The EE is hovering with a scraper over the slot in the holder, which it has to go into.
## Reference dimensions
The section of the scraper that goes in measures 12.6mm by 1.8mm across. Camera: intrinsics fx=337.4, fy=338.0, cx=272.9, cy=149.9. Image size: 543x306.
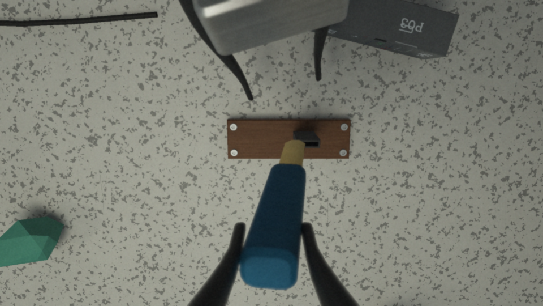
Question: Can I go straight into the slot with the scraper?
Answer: Not yet. Tilt the scraper's back end 7° to the right and 7° toward the top of the picture, pivoting on its tip. Shift the scraper 9 mm to the right and 4 mm toward the bottom of the picture. Then push it straight in.
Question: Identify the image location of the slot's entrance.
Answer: (308, 143)
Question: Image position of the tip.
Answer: (295, 140)
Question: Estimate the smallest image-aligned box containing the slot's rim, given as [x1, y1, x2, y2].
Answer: [298, 141, 318, 146]
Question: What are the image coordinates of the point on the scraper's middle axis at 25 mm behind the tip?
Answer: (293, 153)
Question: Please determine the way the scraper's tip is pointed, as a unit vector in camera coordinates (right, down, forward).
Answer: [0.13, -0.32, 0.94]
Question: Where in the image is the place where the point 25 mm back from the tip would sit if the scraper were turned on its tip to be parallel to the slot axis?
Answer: (298, 148)
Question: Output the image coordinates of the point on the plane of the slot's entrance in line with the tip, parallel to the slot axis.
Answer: (294, 138)
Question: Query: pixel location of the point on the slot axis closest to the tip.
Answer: (309, 146)
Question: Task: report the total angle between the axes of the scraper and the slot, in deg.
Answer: 10
